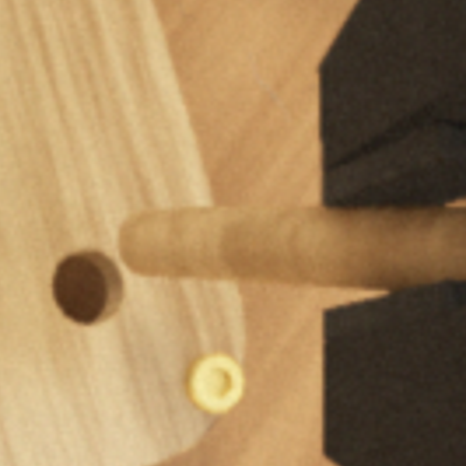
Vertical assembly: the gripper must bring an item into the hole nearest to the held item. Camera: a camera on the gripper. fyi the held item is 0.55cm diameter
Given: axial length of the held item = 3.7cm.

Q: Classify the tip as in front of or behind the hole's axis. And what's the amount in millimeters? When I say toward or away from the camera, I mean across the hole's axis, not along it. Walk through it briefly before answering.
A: Tip at [145, 242], hole at [89, 287]
Gap along the axis ≈ 9.2 mm
Pushed straight in, it lands at [107, 255]
Its miss has a component of 27.0 px away from the viewer
Scale that way ≈ 10.78 px/mm
Offset = 27.0 / 10.78 = 2.5 mm
Answer: 2.5 mm behind

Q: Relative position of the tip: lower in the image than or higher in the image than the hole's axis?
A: Higher

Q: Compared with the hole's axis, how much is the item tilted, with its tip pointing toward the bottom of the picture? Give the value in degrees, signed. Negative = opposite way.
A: -11

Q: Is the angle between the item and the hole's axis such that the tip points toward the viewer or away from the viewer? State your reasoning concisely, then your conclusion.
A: Tip at [145, 242]
30 mm back along its center line: [423, 249]
If it were straight, that would be at [329, 180]
The difference has a component of 79.3 px away from the viewer
At about 13.8 px/mm, that's 79.3 / 13.8 = 5.7 mm
Its tail end leans asin(5.7 / 30) = 11° that way, so its tip points toward the viewer
Answer: Toward

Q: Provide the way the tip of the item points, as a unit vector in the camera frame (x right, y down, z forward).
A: [-0.58, -0.15, 0.80]

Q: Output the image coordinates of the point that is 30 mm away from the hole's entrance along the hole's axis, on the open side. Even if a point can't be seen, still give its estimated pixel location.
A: [237, 244]

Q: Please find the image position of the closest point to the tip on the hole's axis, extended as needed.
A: [126, 276]
